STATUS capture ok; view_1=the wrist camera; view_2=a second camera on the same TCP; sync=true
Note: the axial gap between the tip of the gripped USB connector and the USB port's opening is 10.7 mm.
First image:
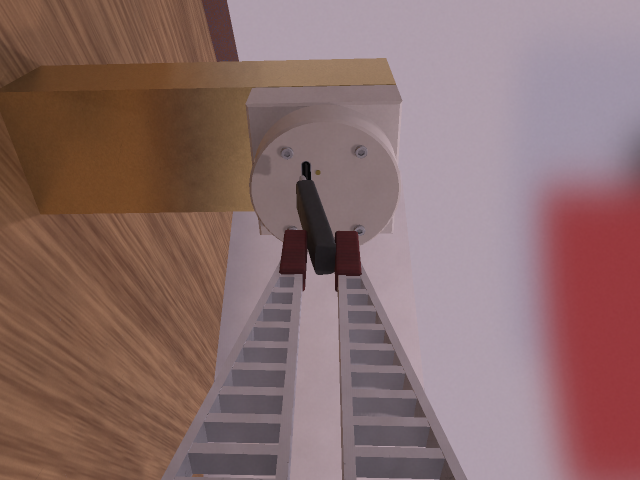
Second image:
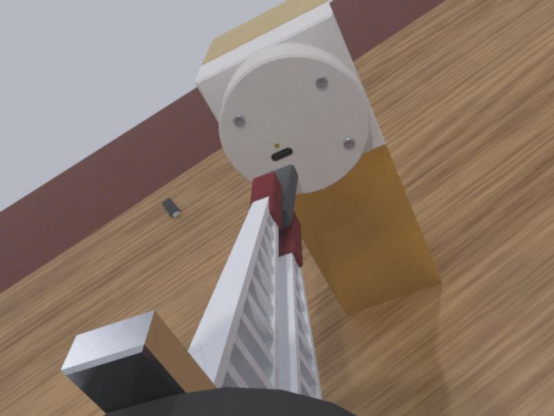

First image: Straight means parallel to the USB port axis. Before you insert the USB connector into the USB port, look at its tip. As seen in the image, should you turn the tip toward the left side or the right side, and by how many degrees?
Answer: The right side, 11 degrees
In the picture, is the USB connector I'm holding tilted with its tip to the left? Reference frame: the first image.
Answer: Yes
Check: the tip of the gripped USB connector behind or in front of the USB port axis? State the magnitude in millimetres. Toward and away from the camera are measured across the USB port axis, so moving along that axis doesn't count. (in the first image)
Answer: 0.1 mm behind
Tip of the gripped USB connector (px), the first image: [302, 185]
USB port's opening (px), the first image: [306, 172]
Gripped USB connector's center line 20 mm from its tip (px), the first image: [310, 212]
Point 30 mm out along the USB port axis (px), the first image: [303, 212]
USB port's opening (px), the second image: [281, 154]
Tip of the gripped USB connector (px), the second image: [283, 169]
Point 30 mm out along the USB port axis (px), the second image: [282, 193]
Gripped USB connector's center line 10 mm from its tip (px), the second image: [281, 178]
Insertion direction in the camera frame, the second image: [0.01, -0.55, 0.83]
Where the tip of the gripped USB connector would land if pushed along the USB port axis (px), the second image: [283, 156]
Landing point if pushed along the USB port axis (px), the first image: [303, 172]
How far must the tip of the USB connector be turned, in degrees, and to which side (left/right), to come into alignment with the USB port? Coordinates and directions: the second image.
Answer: 5 degrees, left
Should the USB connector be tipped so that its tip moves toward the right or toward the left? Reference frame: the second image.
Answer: Its tip should move toward the left.
